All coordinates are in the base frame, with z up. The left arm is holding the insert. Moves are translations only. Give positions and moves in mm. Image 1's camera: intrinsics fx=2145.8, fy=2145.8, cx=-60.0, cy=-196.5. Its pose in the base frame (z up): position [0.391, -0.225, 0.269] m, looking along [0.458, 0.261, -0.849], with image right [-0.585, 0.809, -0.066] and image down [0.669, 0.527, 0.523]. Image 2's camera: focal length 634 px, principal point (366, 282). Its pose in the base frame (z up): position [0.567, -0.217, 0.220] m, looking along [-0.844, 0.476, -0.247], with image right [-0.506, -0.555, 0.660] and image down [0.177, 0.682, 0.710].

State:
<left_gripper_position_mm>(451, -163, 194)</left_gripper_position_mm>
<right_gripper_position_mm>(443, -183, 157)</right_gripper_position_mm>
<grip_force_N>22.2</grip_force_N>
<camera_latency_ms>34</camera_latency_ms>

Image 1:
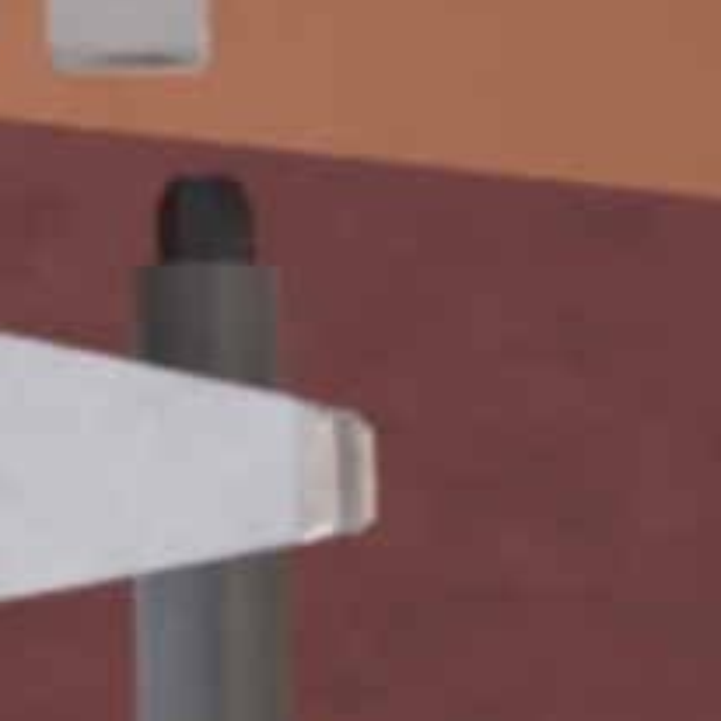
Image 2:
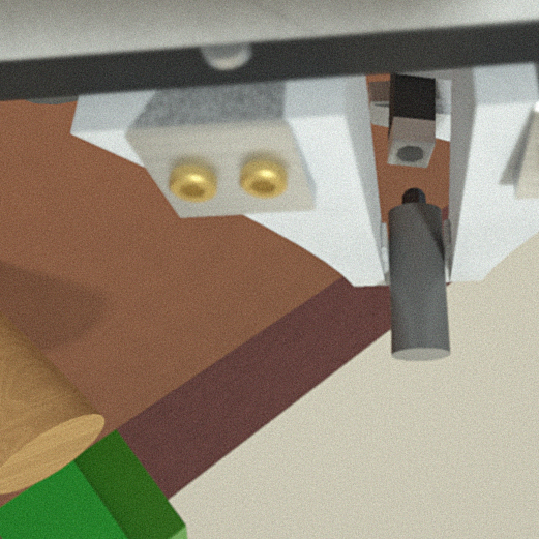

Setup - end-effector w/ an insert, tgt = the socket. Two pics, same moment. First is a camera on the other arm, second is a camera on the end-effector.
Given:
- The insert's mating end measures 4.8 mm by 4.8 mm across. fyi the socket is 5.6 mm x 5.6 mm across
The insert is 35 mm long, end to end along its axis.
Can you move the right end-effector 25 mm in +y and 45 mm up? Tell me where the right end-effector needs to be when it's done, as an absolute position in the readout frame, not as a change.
(443, -158, 202)

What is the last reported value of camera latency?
34 ms
